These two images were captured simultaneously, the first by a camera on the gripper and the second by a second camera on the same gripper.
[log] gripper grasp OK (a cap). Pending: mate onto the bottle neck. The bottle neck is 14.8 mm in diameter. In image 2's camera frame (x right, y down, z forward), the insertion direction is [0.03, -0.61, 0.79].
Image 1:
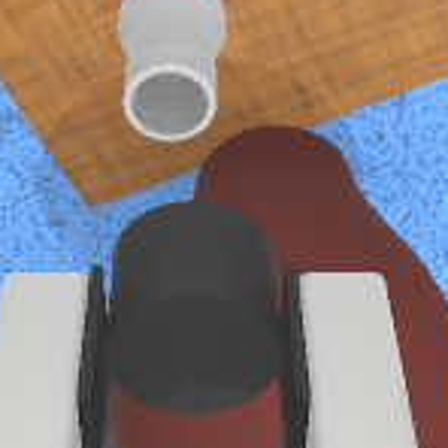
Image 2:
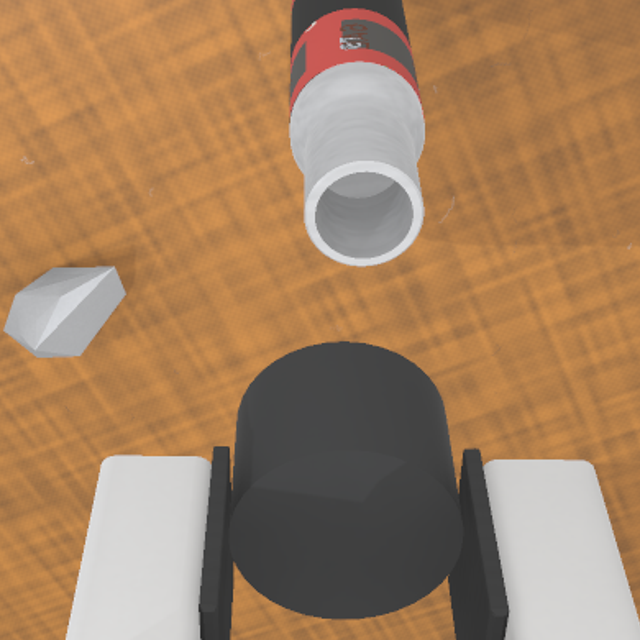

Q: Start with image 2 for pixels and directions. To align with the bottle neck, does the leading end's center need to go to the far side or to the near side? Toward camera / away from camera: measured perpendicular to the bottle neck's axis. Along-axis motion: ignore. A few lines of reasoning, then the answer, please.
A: Image 2: leading end at [340, 425], bottle neck at [364, 216]
Image 1: leading end at [193, 260], bottle neck at [169, 104]
Let g be the gap along the axis, d the offset away from image 2's camera, and s the offset to the right in image 2
s ≈ -4.0 mm
In image 2 it looks 20.4 mm out along the axis: 0.48 g + 0.87 d + 0.02 s = 20.4
In image 1 it looks 20.0 mm out along the axis: 0.57 g - 0.81 d + 0.1 s = 20.0
Solving: g = 38.8 mm, d = 2.1 mm
So: Near side
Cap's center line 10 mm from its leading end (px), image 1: [193, 317]
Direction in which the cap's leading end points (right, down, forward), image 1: [0.00, -0.61, 0.79]
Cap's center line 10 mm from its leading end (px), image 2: [343, 492]
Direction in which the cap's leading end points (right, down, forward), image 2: [0.03, -0.61, 0.79]
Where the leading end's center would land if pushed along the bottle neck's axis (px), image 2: [333, 233]
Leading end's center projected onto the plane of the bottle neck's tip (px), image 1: [193, 92]
